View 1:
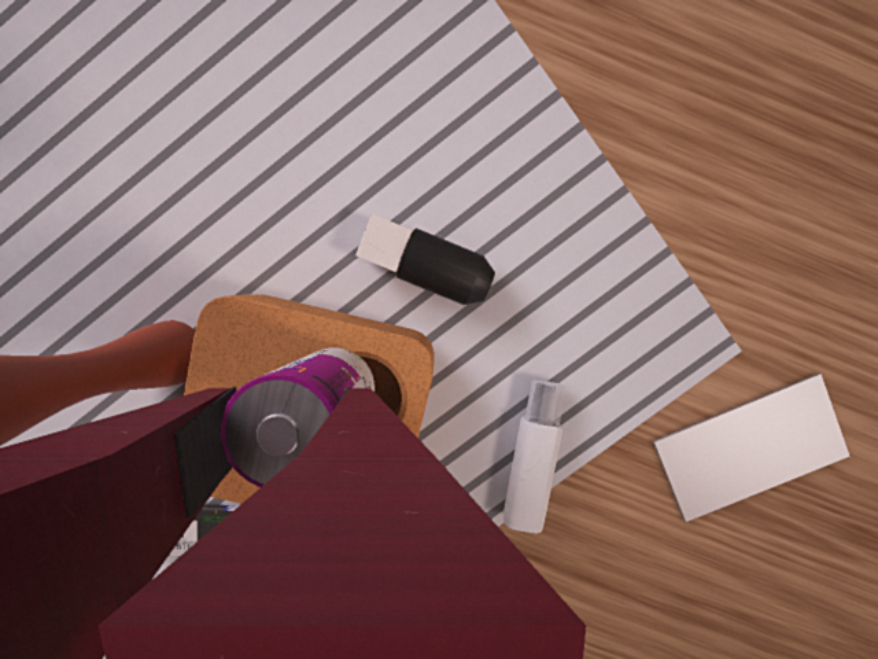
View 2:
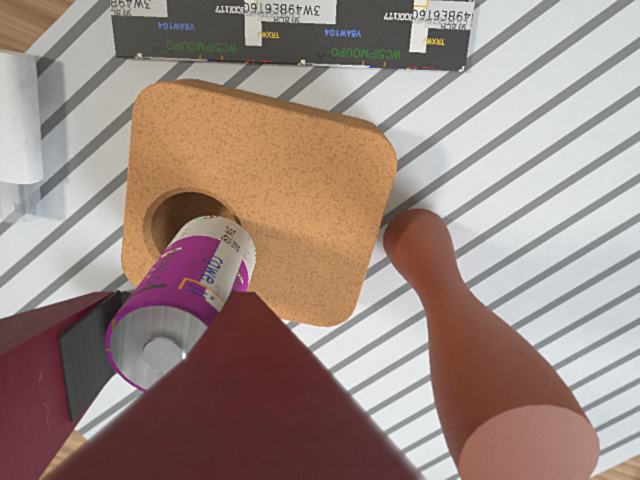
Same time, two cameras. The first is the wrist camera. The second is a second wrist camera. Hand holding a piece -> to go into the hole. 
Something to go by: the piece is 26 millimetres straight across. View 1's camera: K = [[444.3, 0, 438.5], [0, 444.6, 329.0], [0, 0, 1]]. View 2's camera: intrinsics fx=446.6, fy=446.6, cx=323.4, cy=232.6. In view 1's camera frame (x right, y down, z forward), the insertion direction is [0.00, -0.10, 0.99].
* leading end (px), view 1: (334, 387)
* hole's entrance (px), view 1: (359, 399)
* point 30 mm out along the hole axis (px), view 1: (339, 428)
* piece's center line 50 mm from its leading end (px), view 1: (279, 434)
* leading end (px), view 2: (215, 253)
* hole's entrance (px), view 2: (193, 236)
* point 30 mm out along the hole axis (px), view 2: (161, 278)
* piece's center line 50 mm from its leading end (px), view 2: (165, 352)
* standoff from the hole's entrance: 0.27 cm
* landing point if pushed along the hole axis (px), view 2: (217, 249)
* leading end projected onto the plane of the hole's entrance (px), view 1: (336, 385)

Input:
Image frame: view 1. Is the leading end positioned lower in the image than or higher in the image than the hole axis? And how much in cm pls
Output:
higher, 0.49 cm

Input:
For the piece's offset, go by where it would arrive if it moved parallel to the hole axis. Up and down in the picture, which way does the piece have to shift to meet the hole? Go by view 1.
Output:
Down

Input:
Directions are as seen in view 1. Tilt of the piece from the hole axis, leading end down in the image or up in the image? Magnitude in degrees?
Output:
down, 2 degrees

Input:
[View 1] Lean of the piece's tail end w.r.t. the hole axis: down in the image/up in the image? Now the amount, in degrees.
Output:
up, 2 degrees

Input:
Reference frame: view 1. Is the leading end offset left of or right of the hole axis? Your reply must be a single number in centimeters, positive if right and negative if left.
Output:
-0.73
